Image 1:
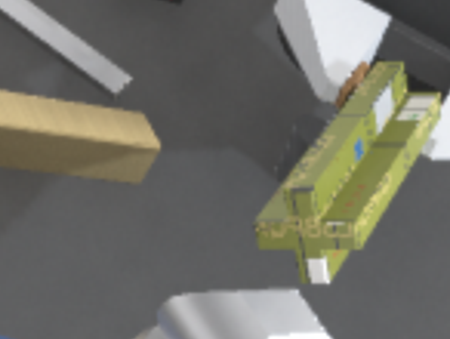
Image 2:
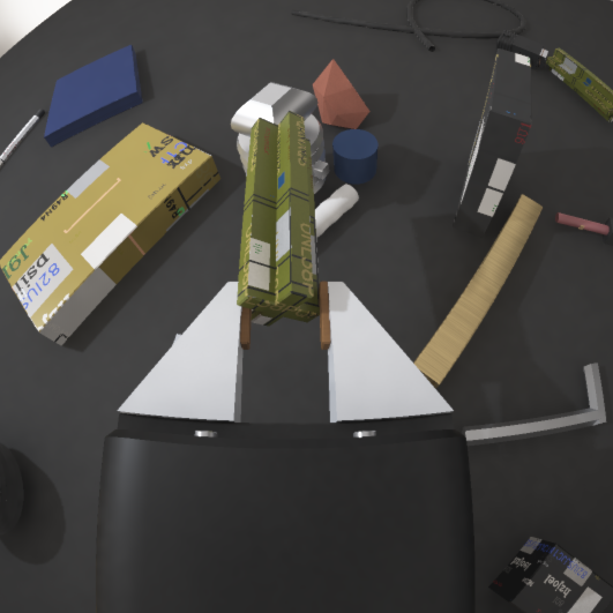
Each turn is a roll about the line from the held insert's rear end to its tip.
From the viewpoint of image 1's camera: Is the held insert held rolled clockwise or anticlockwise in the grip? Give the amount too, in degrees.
anticlockwise, 31°
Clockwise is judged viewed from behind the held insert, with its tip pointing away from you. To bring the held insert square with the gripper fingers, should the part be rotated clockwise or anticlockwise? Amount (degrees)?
anticlockwise, 31°
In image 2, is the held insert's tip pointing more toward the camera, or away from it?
away
